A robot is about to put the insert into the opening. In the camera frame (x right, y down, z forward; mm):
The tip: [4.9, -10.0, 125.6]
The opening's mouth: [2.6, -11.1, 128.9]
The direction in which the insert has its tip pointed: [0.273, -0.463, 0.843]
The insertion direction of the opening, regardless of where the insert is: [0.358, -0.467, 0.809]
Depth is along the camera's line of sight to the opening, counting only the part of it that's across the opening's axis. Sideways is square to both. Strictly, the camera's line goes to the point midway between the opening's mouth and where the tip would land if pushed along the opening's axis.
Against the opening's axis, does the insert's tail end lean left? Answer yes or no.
No

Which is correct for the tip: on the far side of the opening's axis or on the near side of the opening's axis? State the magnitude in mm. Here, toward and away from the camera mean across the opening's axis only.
Near side, 2 mm

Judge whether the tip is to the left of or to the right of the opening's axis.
Right

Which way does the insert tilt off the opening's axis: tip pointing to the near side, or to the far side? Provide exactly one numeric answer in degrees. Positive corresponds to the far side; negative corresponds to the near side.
4
